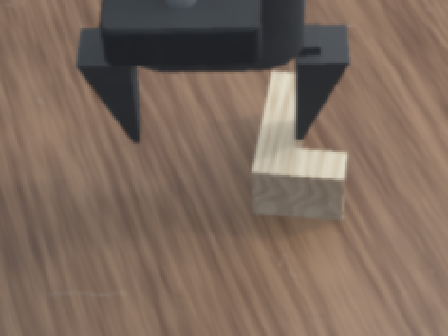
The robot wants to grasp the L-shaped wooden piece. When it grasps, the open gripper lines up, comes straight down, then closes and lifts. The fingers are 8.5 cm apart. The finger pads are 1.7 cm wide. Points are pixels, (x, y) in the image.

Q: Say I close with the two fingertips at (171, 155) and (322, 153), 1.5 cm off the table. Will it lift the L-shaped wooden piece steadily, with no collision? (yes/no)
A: yes
